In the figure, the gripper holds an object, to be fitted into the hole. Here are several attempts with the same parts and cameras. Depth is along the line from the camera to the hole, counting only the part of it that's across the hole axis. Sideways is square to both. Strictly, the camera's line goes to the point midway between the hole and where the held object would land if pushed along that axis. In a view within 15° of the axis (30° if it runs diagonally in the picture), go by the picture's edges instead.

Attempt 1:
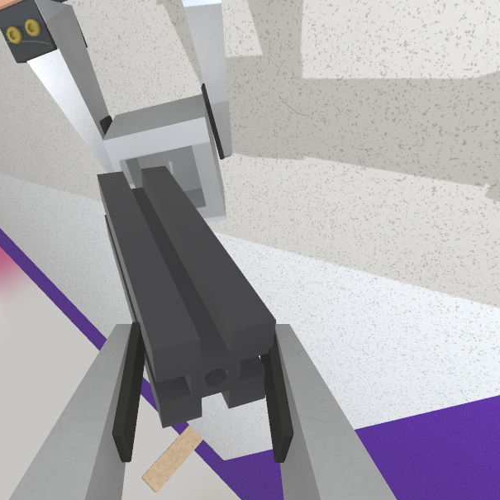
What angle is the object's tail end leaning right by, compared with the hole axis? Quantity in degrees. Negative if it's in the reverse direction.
+17

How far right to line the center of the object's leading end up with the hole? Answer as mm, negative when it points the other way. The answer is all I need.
+12.4

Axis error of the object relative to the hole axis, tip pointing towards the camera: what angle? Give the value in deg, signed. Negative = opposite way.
-9
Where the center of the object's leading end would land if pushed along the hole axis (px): (137, 194)
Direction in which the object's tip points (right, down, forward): [-0.31, -0.59, 0.74]

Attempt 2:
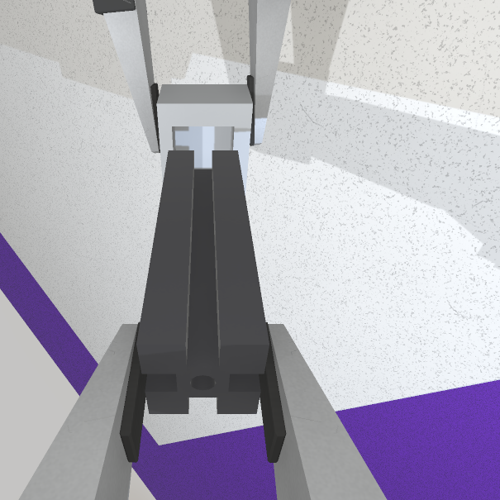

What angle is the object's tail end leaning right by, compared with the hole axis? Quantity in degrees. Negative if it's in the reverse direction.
0

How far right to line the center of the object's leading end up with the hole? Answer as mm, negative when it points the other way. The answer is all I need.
0.0

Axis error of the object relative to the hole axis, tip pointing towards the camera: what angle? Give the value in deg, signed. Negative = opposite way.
0
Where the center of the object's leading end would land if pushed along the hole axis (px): (203, 156)
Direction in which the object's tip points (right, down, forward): [0.00, -0.68, 0.73]

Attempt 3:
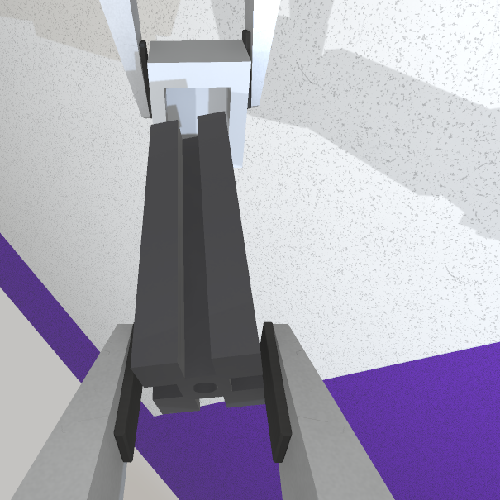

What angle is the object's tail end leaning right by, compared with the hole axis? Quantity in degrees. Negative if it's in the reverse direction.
-1

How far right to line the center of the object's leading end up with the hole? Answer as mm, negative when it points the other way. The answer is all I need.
+2.6

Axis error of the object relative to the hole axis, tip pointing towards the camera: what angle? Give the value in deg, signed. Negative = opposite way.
+5
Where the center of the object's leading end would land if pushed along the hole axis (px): (192, 121)
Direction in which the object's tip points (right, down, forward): [-0.04, -0.79, 0.61]

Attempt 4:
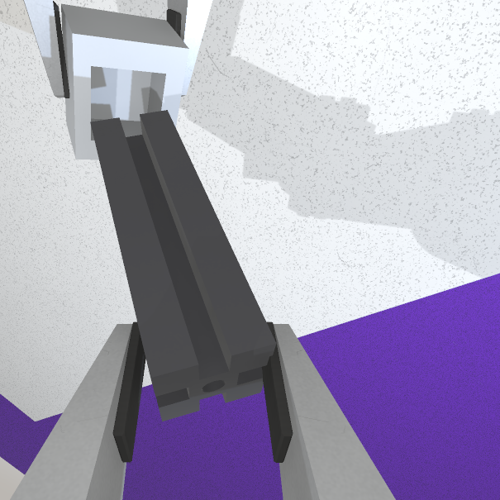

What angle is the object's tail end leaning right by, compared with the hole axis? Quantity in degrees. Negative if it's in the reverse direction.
-3

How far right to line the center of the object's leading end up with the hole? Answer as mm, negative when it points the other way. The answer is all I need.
+4.3

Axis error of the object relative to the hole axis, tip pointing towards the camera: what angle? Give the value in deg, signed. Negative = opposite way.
0
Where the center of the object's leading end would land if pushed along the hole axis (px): (125, 127)
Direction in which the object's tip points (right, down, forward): [-0.29, -0.78, 0.56]

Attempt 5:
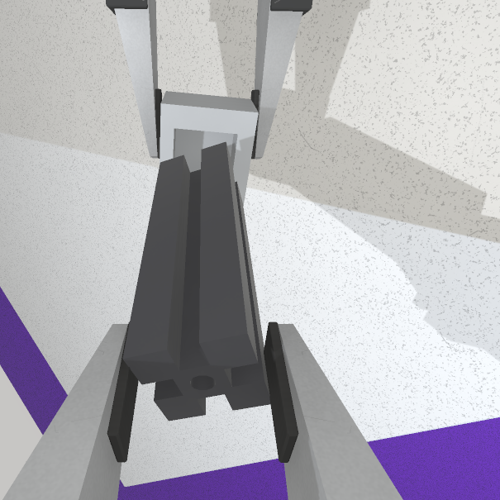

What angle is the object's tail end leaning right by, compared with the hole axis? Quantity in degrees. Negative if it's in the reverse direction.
0

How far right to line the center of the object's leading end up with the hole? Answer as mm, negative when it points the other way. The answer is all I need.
+0.3

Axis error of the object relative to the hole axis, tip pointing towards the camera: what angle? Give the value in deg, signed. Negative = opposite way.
+6
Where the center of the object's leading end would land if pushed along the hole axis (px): (202, 167)
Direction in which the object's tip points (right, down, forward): [0.00, -0.68, 0.73]

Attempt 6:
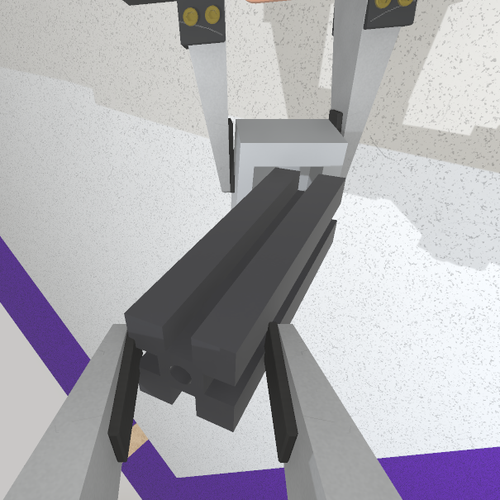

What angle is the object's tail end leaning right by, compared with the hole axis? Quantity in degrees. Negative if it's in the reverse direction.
-24

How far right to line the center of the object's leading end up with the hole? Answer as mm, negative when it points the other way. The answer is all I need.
-7.3

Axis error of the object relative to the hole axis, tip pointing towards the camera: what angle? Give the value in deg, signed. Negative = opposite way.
-15
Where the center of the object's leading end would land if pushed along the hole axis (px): (301, 197)
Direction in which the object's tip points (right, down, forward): [0.47, -0.56, 0.68]

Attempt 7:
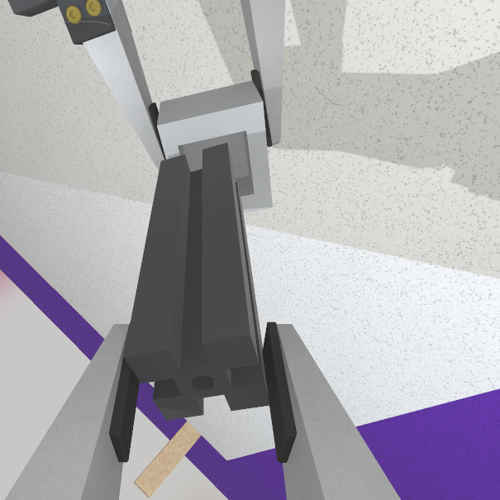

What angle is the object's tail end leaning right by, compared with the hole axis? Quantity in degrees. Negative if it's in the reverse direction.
-2

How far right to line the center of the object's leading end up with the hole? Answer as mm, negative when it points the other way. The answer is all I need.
+7.4

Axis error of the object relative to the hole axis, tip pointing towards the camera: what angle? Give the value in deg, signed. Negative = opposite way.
0
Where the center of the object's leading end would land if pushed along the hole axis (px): (202, 178)
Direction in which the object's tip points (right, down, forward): [0.00, -0.68, 0.73]

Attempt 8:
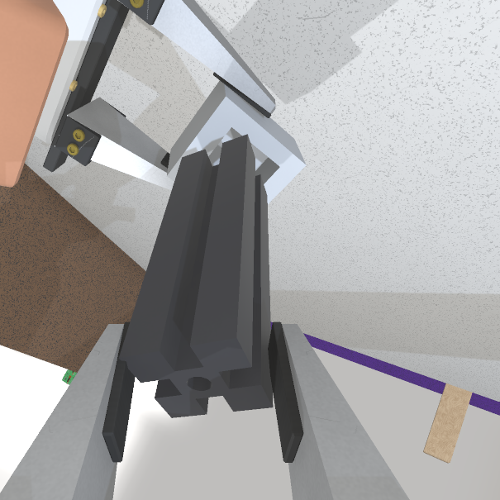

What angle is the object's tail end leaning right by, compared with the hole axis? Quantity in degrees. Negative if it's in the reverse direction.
-6

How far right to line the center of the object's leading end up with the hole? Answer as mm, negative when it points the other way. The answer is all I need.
+4.6

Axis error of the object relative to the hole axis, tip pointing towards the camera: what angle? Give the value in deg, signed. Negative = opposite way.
+1
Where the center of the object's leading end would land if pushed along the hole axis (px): (224, 164)
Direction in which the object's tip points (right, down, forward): [0.10, -0.71, 0.70]
